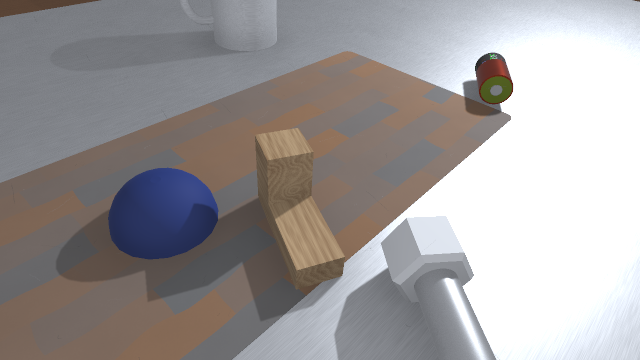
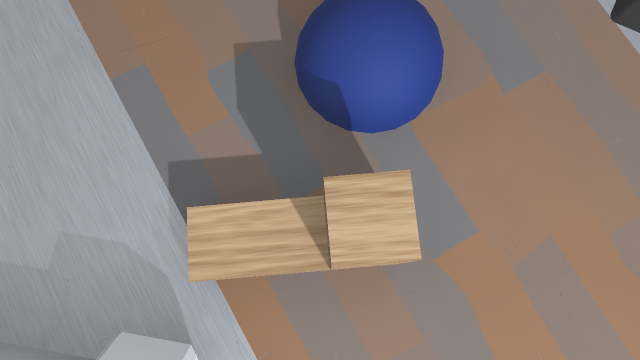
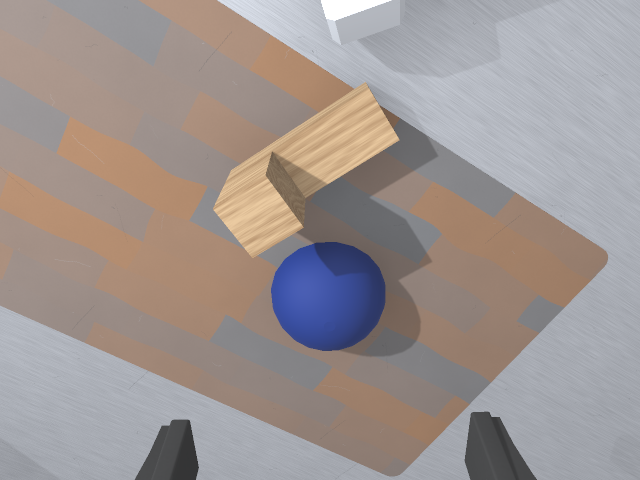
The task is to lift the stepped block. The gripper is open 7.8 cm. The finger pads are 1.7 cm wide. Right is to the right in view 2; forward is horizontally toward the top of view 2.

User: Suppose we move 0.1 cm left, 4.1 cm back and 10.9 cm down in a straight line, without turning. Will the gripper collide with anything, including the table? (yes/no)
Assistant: no
